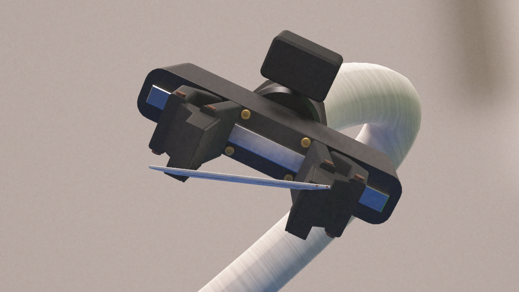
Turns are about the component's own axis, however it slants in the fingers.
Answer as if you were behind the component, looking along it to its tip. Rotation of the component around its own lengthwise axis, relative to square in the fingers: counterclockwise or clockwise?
clockwise
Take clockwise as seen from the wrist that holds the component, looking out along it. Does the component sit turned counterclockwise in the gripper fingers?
no
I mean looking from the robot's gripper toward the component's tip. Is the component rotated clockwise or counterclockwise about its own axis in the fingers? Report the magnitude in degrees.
clockwise, 19°
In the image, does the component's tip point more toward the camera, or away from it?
toward
